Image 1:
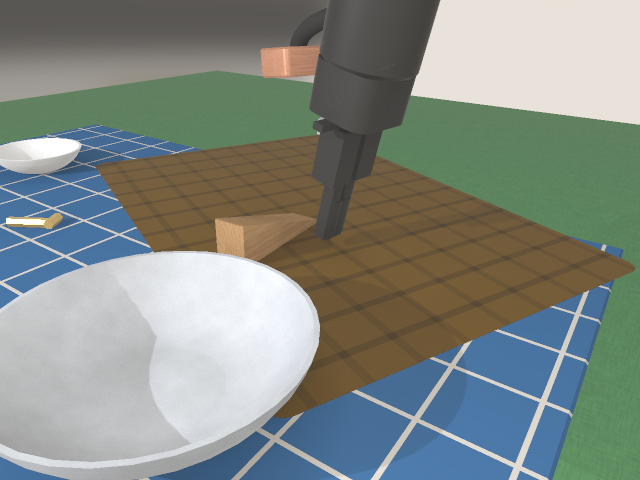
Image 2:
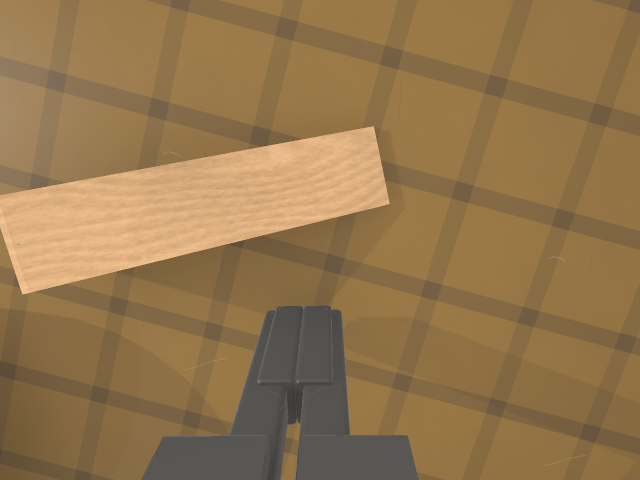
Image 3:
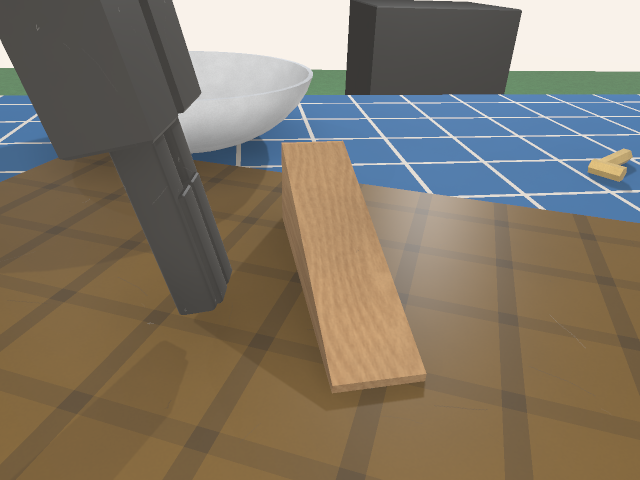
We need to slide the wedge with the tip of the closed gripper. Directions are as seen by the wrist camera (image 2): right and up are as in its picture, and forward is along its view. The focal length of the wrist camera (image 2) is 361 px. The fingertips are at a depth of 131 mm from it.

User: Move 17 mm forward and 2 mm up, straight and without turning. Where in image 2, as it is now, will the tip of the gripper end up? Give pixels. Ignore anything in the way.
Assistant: [307, 309]

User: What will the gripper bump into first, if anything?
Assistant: The table
